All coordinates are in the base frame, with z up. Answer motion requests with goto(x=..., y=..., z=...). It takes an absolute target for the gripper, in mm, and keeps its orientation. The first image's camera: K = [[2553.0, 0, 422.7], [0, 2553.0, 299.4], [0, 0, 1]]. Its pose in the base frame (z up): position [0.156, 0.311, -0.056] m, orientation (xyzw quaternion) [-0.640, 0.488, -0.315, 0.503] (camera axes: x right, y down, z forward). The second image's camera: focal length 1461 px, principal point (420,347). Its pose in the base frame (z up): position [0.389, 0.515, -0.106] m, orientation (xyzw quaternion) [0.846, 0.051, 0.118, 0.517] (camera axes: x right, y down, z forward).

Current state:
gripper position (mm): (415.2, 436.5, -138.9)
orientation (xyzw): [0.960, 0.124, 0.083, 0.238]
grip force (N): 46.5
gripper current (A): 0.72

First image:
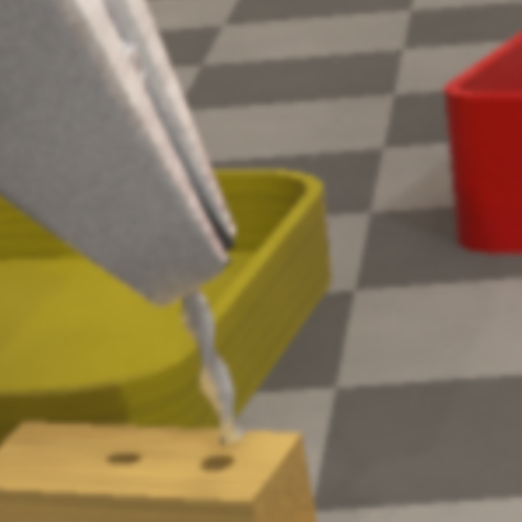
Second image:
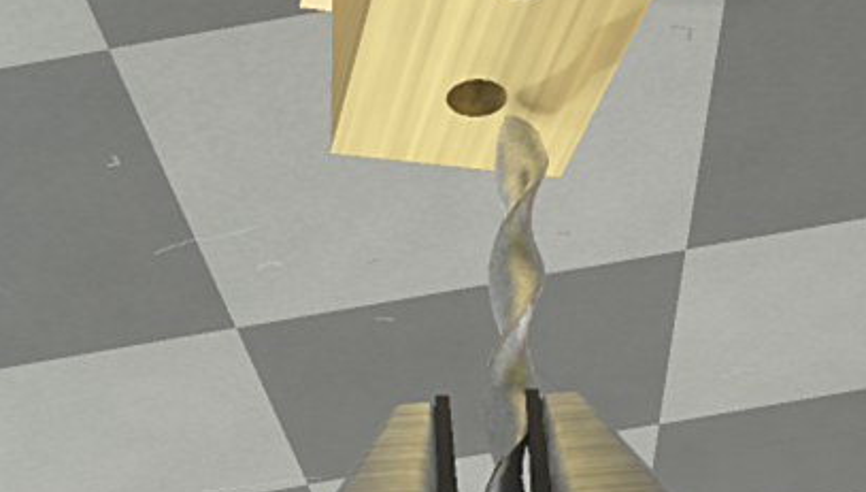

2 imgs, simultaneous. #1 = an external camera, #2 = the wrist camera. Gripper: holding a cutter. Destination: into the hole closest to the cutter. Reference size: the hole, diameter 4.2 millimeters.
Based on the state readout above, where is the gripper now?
(415.2, 436.5, -138.9)
